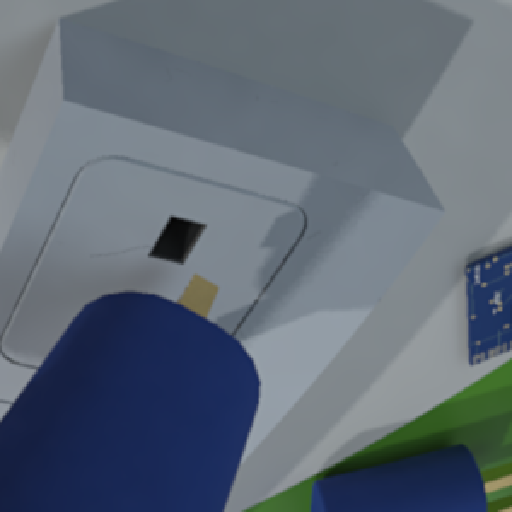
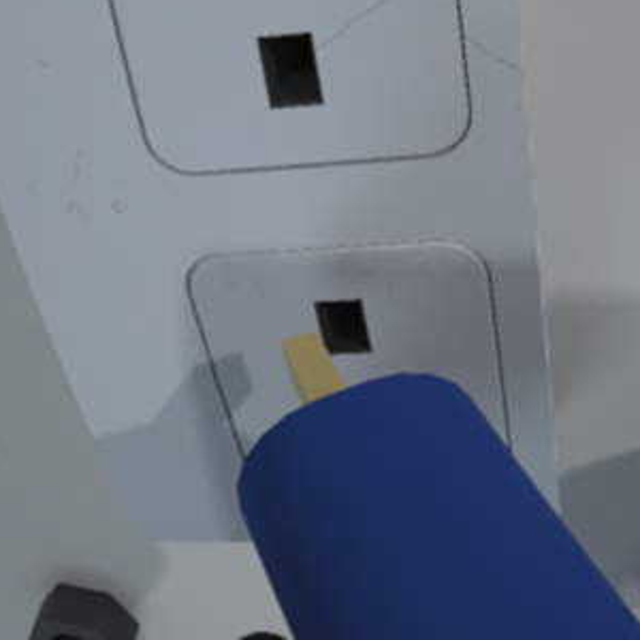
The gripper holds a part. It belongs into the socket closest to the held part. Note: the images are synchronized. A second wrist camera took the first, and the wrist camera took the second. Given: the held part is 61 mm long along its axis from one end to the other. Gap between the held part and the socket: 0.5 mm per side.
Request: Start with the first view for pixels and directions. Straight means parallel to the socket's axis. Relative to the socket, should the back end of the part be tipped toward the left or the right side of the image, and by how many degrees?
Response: Toward the right side, 21 degrees
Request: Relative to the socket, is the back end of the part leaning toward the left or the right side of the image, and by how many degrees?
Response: Toward the left side, 21 degrees
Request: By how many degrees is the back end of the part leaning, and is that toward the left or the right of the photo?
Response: 21°, toward the left.
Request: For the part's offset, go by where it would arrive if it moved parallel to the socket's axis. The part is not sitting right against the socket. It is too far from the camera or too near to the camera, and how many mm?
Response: Too far from the camera, by 4.1 mm.
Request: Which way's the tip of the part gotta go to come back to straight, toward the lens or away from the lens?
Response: Toward
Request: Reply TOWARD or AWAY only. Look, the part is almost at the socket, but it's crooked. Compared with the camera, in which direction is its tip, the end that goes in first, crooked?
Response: AWAY
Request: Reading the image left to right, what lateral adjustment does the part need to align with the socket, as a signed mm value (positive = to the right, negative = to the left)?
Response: -1.5 mm
